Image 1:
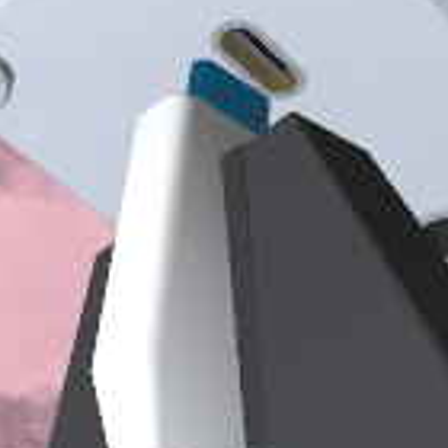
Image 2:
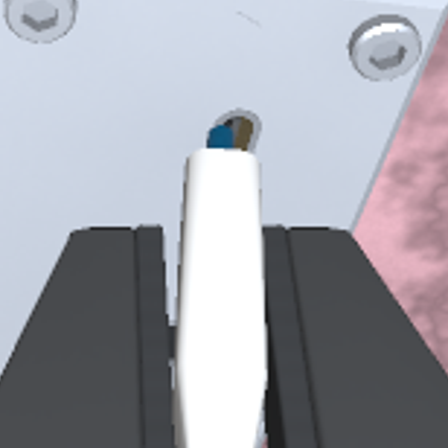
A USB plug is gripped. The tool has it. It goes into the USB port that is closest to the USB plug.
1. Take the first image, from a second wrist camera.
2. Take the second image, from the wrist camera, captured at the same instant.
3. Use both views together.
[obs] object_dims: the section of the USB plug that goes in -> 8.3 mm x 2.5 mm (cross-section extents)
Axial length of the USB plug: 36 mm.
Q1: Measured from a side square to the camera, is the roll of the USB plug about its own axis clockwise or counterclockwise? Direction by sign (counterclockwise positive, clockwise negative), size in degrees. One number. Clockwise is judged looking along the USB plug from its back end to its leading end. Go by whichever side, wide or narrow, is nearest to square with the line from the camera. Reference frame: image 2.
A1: -3.8
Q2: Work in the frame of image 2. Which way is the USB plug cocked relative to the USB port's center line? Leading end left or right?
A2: Right
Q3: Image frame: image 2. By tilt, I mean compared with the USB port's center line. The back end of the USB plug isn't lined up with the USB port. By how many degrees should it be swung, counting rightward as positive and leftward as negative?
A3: +6.5°
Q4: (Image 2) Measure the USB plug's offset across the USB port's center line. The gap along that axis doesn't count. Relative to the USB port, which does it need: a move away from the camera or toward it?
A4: away
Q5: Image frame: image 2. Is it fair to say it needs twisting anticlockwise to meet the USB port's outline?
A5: No
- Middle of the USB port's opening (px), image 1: [259, 61]
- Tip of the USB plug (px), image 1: [230, 83]
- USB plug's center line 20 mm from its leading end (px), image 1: [208, 278]
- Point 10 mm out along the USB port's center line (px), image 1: [259, 141]
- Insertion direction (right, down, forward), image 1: [0.10, -0.68, 0.73]
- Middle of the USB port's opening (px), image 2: [230, 151]
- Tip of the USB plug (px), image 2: [218, 157]
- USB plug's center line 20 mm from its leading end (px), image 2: [216, 316]
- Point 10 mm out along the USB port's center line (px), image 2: [243, 221]
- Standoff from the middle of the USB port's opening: 3 mm
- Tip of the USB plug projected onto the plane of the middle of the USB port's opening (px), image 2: [215, 137]
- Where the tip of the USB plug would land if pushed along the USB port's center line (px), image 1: [231, 61]
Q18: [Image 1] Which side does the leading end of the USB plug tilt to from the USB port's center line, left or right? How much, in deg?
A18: 4.1° right
